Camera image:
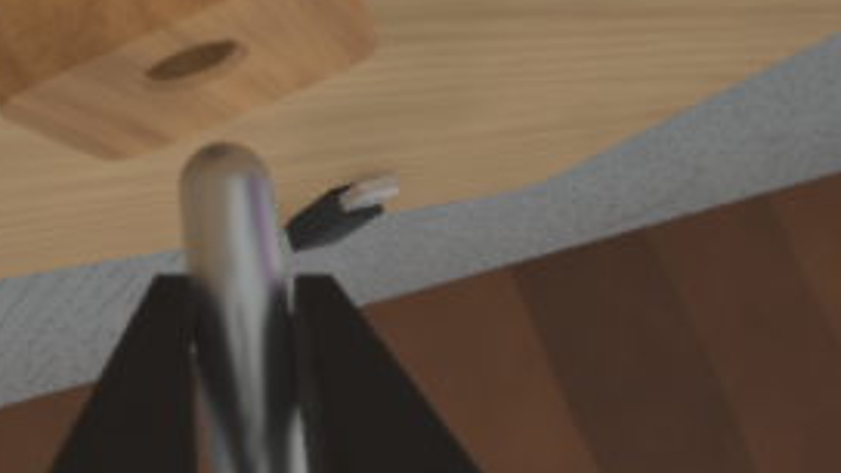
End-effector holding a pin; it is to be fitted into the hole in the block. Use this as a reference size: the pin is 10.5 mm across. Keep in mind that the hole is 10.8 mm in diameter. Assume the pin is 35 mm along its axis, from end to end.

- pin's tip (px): (219, 142)
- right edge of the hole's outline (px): (240, 51)
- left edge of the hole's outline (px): (148, 83)
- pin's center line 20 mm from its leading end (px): (242, 327)
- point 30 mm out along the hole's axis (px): (284, 328)
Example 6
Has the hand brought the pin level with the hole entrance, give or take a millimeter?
no
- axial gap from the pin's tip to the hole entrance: 8.6 mm
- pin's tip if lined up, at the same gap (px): (218, 138)
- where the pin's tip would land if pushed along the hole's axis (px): (195, 73)
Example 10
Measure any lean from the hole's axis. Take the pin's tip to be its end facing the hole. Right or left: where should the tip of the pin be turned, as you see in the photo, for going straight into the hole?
left
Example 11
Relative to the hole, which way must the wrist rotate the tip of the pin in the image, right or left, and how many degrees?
Left, 12 degrees
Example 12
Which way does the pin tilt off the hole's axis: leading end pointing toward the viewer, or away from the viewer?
toward
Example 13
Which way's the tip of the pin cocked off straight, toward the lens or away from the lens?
Toward
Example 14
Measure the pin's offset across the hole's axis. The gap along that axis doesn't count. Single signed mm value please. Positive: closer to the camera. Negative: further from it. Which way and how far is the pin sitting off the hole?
-1.9
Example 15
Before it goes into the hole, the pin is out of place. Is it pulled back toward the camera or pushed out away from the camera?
Pushed out
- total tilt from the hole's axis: 13°
